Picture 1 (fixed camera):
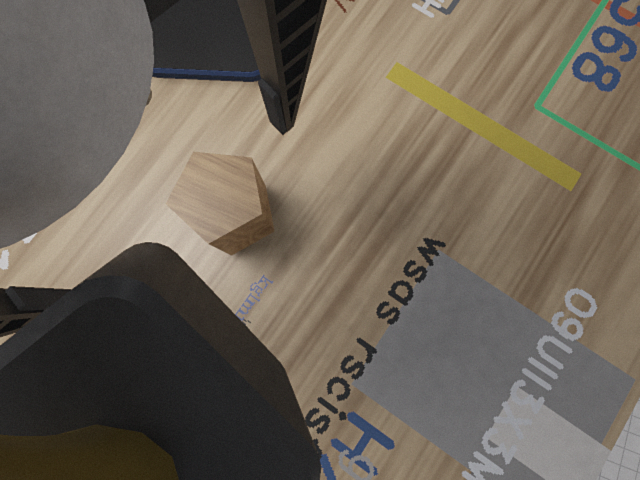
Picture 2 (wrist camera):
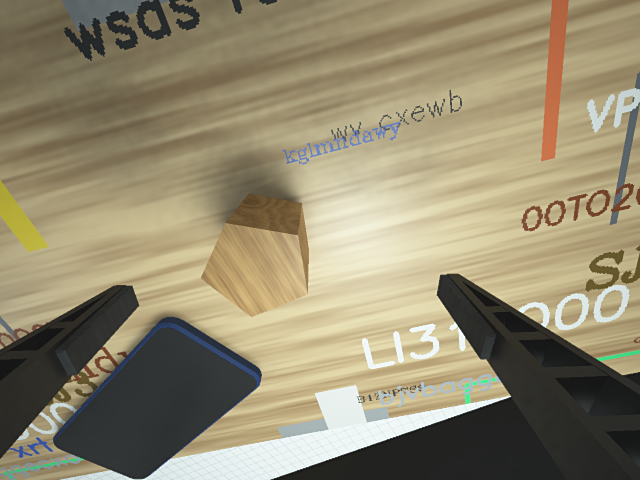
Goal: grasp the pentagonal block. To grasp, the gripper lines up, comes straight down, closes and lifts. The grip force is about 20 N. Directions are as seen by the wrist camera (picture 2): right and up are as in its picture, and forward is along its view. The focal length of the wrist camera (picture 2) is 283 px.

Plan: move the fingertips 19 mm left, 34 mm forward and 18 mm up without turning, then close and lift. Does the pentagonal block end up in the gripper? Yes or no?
Yes

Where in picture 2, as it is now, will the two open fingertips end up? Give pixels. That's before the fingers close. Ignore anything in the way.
[144, 239] and [364, 231]

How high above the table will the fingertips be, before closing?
20 mm

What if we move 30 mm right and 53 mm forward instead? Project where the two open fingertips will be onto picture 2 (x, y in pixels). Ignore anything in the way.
[263, 274] and [453, 268]

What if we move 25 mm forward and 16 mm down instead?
[176, 322] and [412, 313]

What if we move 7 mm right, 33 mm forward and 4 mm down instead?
[200, 288] and [421, 281]

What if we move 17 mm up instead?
[136, 241] and [437, 231]

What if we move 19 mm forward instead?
[168, 285] and [417, 276]

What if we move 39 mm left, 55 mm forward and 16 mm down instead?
[129, 305] and [319, 299]
